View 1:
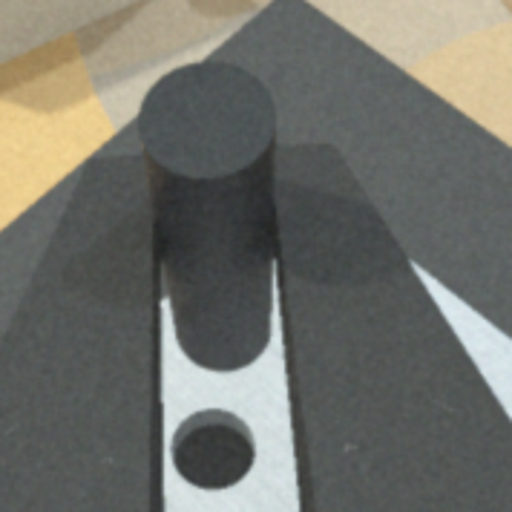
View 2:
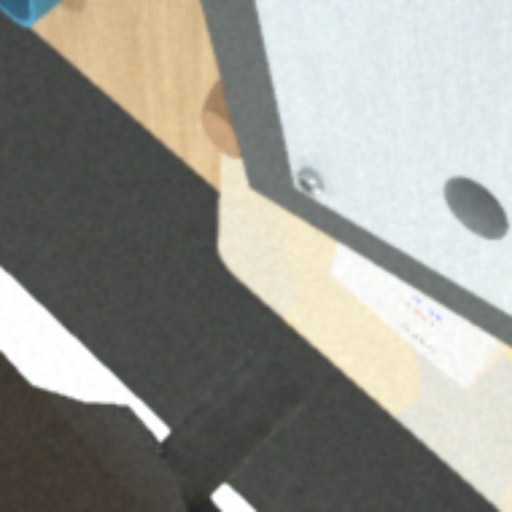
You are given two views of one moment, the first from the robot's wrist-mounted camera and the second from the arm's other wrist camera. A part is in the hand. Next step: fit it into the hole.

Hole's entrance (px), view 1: [213, 448]
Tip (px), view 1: [223, 326]
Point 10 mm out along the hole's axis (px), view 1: [210, 423]
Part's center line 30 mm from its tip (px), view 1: [211, 182]
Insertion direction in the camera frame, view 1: [0.07, 0.44, 0.89]
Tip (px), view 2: [276, 378]
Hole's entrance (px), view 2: [475, 208]
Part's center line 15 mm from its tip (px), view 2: [199, 454]
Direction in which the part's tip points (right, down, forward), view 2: [0.70, -0.68, 0.22]
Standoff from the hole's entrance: 38.9 mm
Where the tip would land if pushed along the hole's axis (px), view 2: [465, 196]
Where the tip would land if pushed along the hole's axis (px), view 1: [229, 447]
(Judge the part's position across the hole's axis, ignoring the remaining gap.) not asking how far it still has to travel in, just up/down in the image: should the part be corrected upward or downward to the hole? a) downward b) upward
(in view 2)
a
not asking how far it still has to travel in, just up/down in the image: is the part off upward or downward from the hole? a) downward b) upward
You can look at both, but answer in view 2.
b
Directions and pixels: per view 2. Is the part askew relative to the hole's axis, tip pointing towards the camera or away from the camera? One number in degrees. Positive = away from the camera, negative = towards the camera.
2
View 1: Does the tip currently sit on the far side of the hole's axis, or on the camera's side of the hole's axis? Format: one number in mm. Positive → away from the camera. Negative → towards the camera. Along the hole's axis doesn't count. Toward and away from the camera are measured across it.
0.0
